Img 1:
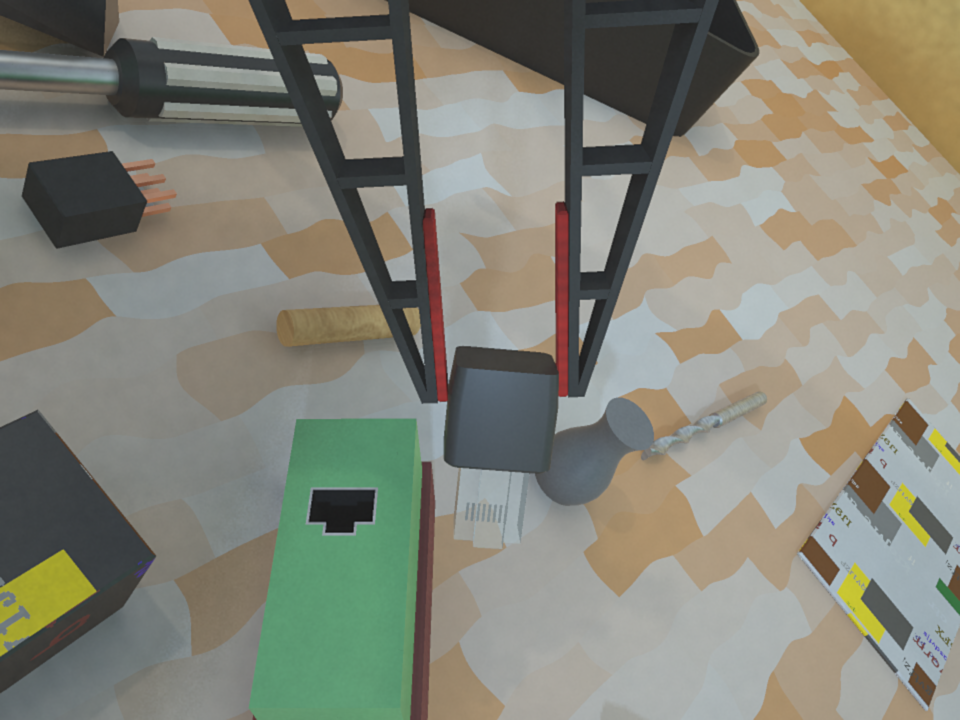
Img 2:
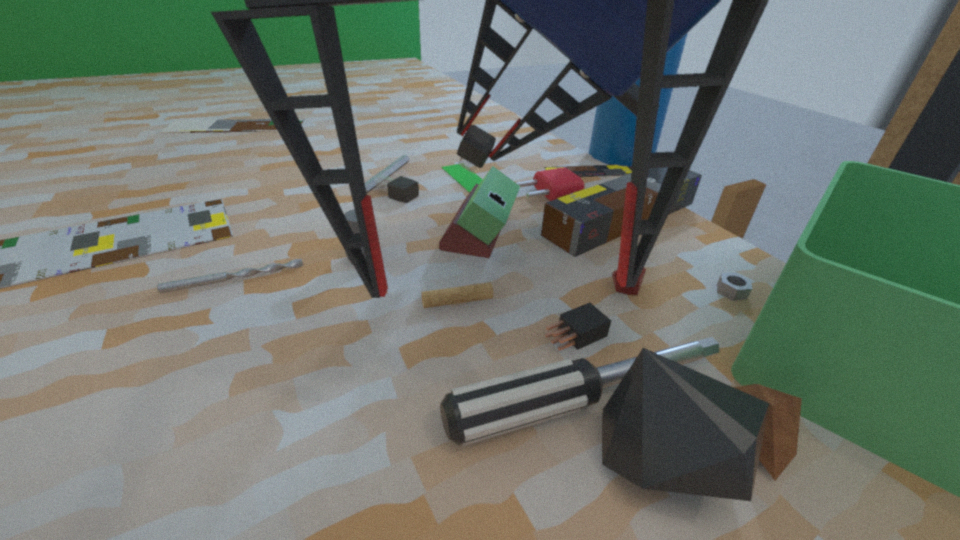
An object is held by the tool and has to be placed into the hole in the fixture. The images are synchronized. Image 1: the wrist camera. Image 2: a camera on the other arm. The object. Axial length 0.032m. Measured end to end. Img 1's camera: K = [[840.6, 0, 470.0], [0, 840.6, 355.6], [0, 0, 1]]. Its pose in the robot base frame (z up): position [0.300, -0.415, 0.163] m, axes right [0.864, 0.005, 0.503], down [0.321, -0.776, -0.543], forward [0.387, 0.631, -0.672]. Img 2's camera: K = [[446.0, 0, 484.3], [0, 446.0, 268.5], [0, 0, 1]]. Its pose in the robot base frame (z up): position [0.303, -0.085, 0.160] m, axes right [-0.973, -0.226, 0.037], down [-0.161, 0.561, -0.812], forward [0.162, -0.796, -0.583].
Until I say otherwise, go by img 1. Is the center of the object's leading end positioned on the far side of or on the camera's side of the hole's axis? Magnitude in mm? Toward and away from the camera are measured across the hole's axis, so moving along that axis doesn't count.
Camera's side, 12.1 mm
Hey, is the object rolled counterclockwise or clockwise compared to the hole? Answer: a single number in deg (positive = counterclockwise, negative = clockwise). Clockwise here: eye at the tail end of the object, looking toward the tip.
0.8
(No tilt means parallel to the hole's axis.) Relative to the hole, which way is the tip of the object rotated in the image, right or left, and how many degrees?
Left, 11.7 degrees
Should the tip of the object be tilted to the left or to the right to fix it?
The tip should be tilted to the right.
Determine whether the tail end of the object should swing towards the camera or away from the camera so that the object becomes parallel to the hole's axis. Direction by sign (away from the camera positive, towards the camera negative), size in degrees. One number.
-32.7
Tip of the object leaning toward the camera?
Yes
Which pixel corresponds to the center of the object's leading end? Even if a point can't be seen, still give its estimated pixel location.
x=486, y=533
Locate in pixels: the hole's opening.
x=342, y=505
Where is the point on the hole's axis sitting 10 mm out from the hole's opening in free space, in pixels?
x=334, y=477
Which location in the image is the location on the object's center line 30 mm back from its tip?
x=504, y=372
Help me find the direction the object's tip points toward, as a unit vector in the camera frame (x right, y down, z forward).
[-0.10, 0.95, 0.29]
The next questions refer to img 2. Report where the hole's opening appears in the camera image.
x=497, y=199
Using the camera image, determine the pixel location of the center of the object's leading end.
x=468, y=165
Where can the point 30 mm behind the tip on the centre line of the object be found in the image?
x=478, y=140
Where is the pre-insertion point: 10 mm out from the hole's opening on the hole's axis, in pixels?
x=505, y=188
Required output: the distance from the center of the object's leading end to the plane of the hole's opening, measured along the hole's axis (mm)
3.6 mm
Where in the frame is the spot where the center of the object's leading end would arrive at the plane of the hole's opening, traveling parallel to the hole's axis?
x=465, y=169
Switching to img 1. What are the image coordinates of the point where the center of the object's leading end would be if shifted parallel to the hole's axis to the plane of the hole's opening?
x=486, y=542
